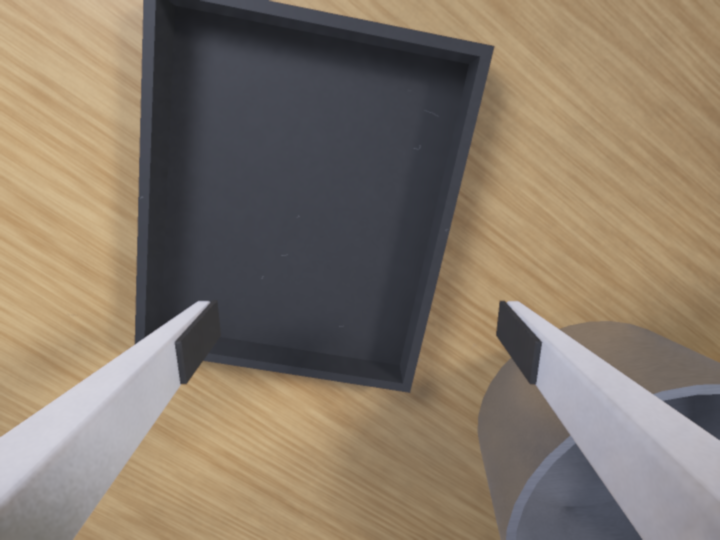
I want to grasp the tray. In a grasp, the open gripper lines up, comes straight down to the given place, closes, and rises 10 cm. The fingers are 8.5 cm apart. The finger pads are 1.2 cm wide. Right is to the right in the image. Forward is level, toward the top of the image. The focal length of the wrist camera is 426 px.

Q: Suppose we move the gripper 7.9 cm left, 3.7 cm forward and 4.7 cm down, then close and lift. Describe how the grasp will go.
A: It's held firmly, and lifts cleanly.

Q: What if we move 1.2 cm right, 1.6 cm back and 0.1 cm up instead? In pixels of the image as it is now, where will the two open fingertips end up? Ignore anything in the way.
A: (260, 364) and (529, 364)
